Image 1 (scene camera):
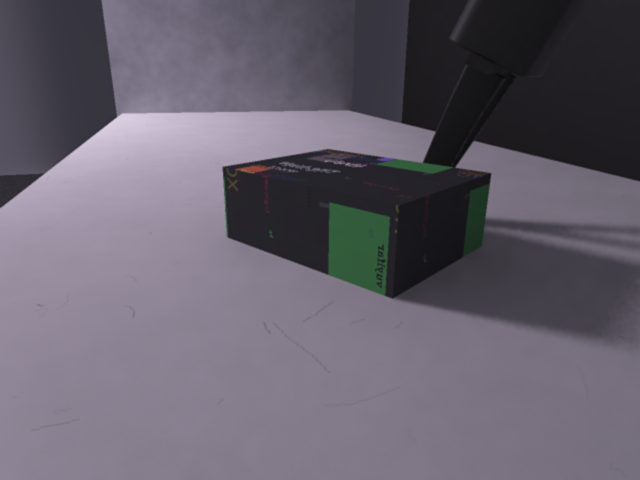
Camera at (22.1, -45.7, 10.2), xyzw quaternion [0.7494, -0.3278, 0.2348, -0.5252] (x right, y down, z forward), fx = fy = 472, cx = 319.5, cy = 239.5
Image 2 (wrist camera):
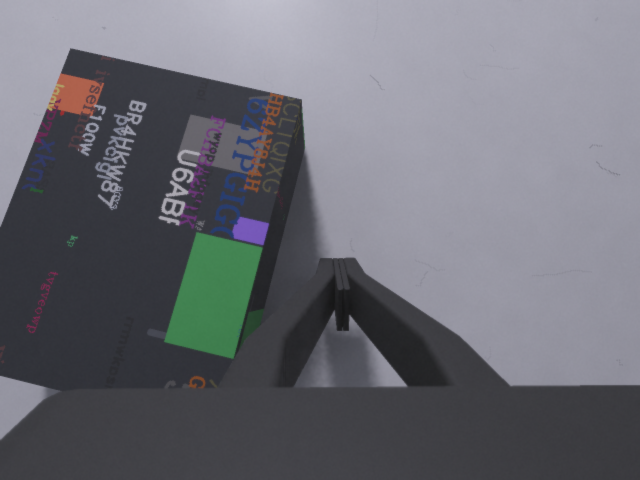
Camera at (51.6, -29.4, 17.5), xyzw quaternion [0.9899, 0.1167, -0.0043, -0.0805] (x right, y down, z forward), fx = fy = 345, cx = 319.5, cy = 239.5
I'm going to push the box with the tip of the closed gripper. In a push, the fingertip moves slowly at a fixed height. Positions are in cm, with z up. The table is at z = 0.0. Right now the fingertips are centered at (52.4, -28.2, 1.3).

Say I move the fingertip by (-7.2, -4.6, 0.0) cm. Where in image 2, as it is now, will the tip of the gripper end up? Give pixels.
(161, 337)

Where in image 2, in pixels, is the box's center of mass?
(162, 233)

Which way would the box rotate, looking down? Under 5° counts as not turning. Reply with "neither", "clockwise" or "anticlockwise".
clockwise
